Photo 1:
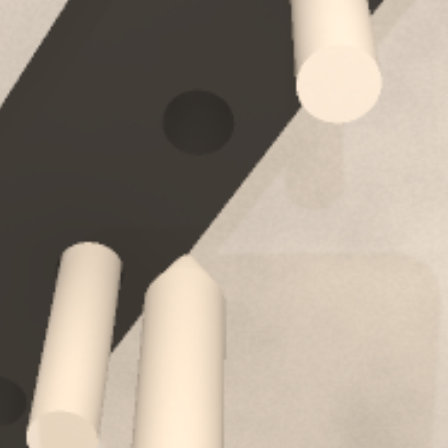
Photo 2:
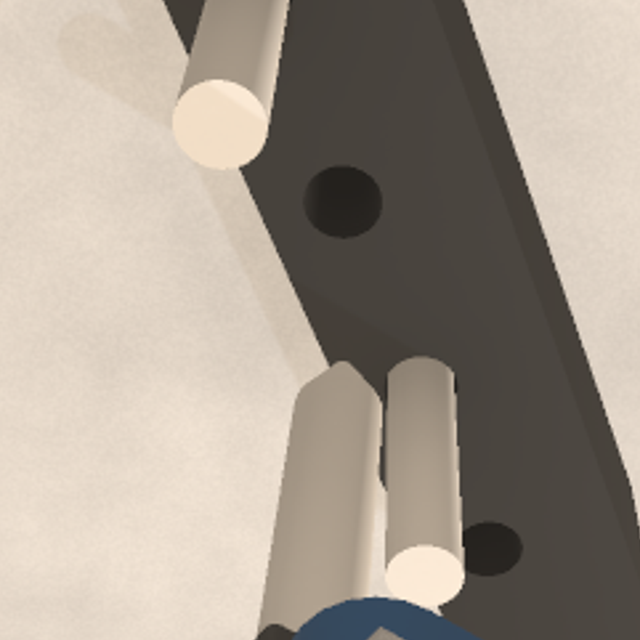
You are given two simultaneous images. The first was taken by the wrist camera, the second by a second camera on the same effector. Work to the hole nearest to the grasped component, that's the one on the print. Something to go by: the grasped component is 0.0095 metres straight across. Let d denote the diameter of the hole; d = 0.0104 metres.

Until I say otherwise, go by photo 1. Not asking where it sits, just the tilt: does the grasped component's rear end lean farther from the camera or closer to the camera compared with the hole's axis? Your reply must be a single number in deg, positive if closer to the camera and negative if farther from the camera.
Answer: -2
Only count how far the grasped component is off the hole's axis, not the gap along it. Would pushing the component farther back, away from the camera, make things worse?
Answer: No
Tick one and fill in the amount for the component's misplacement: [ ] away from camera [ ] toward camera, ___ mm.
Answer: Toward camera, 1.2 mm
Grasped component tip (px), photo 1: (186, 263)
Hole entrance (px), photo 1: (198, 123)
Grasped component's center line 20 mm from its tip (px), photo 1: (181, 363)
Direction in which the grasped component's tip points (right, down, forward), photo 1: [0.01, -0.61, 0.79]
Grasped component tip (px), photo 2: (343, 370)
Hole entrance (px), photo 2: (342, 202)
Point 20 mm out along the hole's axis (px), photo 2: (338, 275)
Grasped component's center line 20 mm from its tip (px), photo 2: (331, 472)
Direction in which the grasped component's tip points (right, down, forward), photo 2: [0.05, -0.57, 0.82]
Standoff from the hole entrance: 40.9 mm
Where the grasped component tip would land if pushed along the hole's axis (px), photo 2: (352, 205)
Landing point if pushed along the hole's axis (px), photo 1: (196, 115)
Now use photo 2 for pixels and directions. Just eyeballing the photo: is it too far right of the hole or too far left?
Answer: It's too far right.
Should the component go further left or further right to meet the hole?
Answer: left
